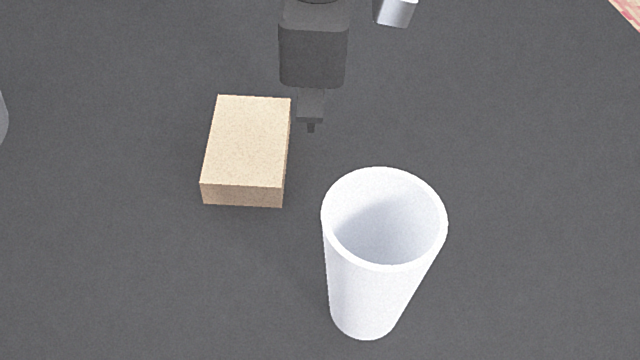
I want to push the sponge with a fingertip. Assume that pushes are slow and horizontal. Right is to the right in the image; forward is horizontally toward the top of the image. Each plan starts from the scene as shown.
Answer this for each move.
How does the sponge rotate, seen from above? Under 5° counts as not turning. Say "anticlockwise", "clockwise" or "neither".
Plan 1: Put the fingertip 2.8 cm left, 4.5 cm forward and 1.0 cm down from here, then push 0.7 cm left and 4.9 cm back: clockwise
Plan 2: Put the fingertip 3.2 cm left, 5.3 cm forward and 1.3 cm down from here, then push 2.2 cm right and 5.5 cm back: clockwise
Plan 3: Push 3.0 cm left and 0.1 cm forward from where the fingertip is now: anticlockwise
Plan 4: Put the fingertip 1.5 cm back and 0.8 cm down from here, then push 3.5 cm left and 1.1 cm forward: anticlockwise
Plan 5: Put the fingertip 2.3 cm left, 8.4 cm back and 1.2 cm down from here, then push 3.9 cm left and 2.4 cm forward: clockwise
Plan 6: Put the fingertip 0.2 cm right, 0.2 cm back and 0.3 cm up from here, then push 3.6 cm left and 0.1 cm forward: anticlockwise
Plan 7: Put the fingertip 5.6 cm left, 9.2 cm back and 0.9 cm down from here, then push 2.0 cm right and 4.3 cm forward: anticlockwise
